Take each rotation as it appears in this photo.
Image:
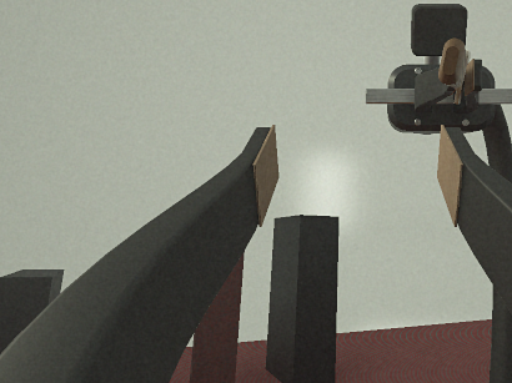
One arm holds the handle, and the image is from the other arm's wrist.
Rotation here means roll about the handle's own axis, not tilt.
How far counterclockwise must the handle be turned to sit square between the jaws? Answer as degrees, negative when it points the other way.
10.7
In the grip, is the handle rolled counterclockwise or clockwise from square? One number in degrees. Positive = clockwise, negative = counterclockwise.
10.7
